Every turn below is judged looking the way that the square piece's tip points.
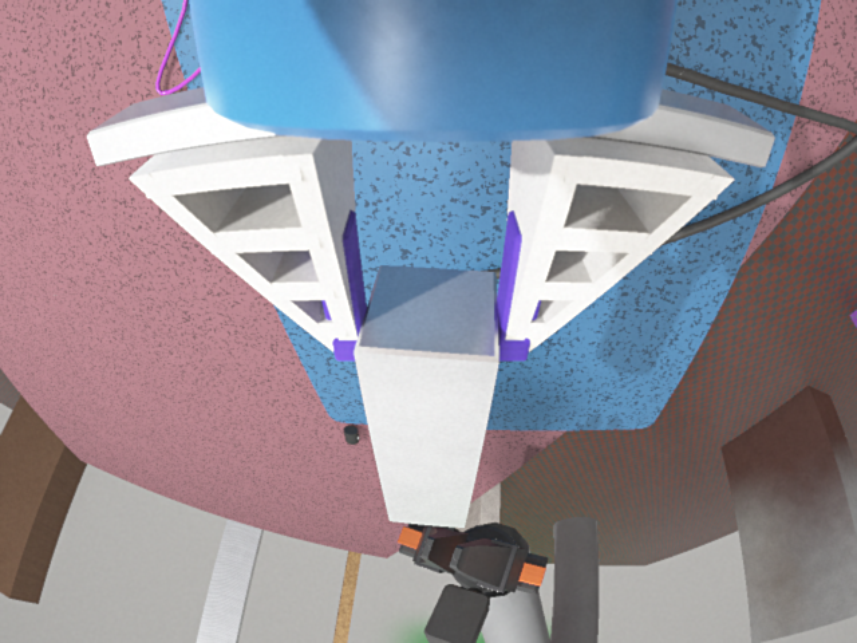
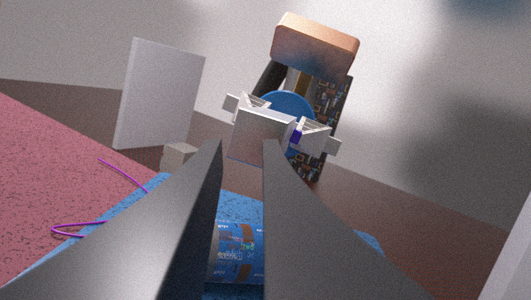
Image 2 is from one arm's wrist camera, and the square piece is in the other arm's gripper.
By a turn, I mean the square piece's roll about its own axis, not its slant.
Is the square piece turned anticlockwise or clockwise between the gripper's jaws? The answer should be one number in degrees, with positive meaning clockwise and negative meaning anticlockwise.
+5.6
